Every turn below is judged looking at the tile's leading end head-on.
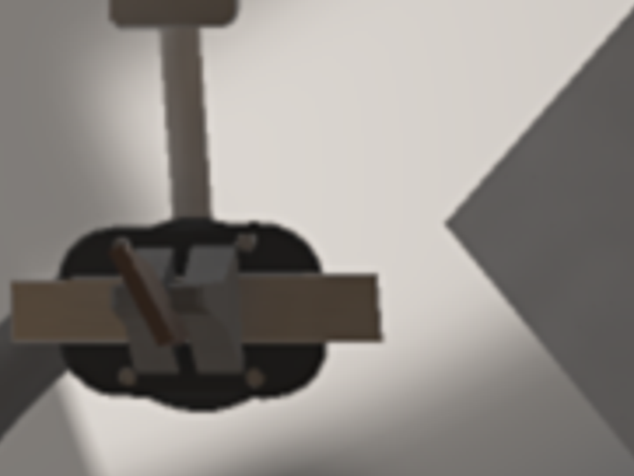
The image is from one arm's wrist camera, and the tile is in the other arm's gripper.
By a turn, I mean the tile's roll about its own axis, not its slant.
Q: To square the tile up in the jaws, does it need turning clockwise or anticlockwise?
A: Clockwise
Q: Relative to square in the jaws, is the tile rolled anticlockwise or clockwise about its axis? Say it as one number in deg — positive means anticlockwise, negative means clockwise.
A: 25
